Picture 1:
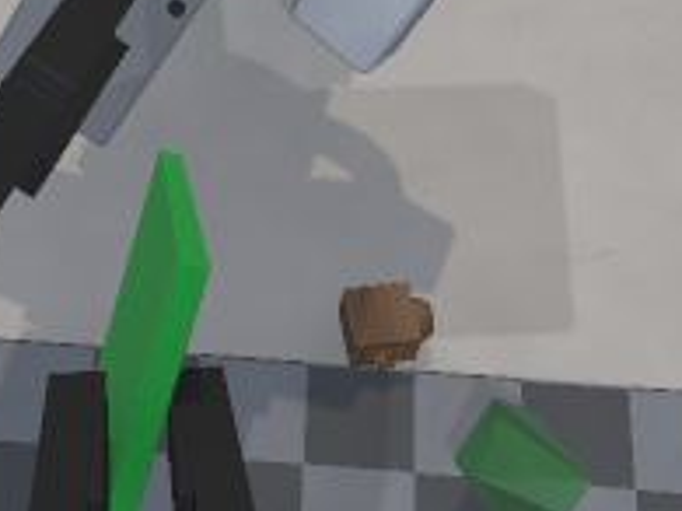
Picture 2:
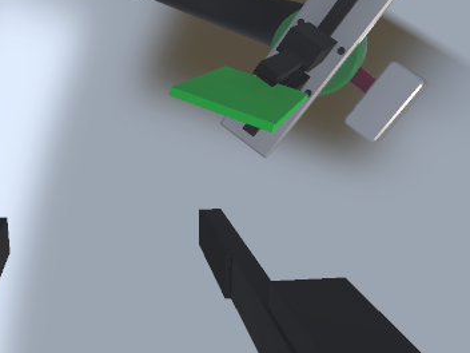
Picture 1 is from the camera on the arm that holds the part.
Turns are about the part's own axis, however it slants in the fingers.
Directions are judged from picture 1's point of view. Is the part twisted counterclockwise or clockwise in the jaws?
clockwise
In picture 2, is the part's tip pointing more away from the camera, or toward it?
toward
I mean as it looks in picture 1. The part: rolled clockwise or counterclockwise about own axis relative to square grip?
clockwise
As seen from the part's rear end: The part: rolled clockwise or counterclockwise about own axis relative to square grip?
clockwise
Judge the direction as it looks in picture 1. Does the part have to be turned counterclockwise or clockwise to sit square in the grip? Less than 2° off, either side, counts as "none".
counterclockwise
